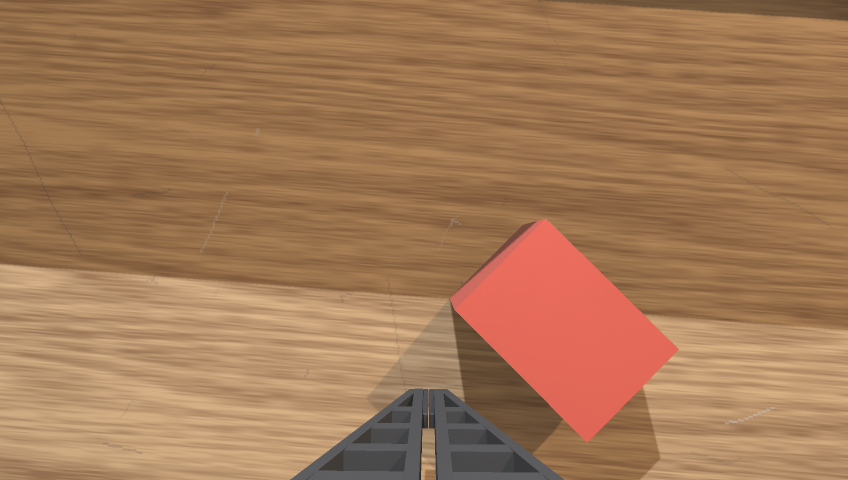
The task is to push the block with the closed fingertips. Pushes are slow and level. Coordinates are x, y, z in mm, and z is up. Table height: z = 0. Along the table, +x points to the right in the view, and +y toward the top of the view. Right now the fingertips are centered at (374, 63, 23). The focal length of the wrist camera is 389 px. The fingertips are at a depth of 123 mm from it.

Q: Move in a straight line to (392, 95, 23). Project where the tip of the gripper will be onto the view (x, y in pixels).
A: (485, 293)

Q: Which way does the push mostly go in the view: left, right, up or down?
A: up

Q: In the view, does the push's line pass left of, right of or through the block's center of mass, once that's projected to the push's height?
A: Left of it

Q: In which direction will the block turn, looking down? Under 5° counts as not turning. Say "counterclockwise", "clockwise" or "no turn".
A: clockwise
